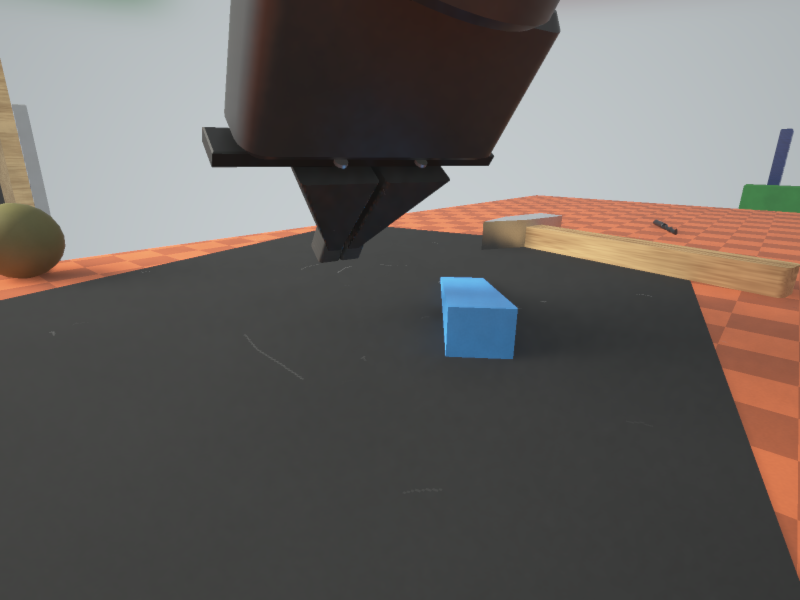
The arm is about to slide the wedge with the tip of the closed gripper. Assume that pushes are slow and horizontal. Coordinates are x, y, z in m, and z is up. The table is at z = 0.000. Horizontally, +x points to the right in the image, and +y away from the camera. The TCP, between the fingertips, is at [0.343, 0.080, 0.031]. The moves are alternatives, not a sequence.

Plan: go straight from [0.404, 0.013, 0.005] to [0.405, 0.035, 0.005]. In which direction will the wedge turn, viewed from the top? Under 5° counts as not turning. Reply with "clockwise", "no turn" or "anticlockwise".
no turn

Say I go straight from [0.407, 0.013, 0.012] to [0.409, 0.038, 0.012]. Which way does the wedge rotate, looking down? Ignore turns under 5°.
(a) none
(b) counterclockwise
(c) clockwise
a

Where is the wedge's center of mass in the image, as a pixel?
[471, 306]

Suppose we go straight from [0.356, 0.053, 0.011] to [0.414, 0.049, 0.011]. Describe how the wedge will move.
It slides, and turns counterclockwise by about 35° (seen from above).

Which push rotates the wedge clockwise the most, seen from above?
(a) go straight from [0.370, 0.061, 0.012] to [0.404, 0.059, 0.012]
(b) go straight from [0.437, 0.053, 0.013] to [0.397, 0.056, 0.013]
(b)

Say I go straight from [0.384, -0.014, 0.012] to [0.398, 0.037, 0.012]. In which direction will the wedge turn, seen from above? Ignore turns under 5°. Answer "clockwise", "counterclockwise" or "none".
none

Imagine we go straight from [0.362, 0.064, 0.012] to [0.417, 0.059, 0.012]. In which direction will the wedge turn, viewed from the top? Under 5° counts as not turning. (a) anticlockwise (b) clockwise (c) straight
a

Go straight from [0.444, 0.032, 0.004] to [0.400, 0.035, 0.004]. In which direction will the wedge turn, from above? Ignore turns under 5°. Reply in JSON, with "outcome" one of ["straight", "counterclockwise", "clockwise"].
{"outcome": "clockwise"}

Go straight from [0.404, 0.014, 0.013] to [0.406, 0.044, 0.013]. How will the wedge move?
It slides along with almost no turn.
